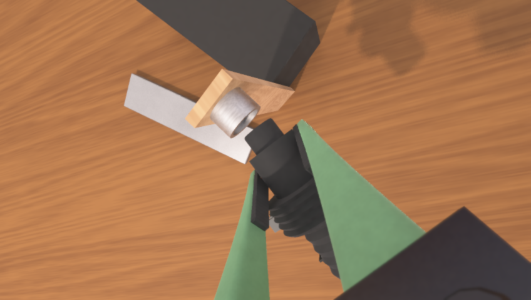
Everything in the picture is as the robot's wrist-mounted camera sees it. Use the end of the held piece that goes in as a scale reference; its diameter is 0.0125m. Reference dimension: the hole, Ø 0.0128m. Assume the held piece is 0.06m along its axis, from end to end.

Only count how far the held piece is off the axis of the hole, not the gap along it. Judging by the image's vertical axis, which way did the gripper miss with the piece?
Up
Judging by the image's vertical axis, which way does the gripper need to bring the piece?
Down
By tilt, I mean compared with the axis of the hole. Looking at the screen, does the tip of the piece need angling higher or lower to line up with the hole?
Lower
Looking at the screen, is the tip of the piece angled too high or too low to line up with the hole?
Too high
